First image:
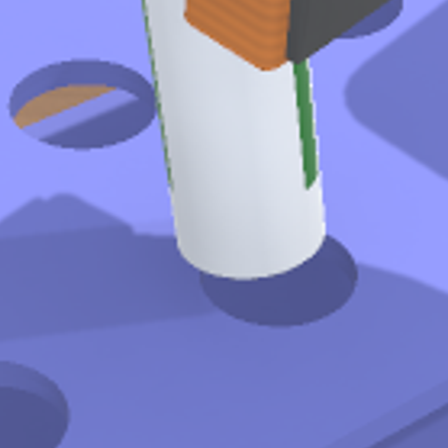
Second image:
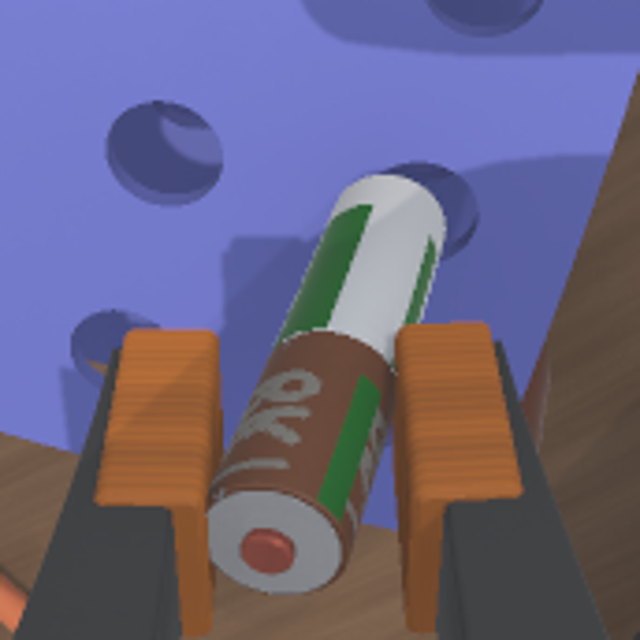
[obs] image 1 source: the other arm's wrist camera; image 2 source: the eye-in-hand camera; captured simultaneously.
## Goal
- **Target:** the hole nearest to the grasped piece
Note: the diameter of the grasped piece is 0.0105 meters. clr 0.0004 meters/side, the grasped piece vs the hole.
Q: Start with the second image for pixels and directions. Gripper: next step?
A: Swing the grasped piece's rear end 7° right, pivoting on its tip. Shift the grasped piece 3 mm right. Then slide it straight in.
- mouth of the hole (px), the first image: [278, 273]
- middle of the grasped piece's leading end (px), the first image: [251, 238]
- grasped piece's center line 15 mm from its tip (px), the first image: [229, 55]
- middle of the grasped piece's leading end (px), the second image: [389, 222]
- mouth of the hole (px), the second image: [418, 214]
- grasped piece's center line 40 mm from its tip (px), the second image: [285, 506]
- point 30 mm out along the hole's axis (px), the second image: [402, 413]
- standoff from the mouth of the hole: 2 mm
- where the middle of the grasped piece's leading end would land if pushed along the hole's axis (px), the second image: [390, 212]
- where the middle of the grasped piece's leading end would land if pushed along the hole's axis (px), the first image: [252, 256]
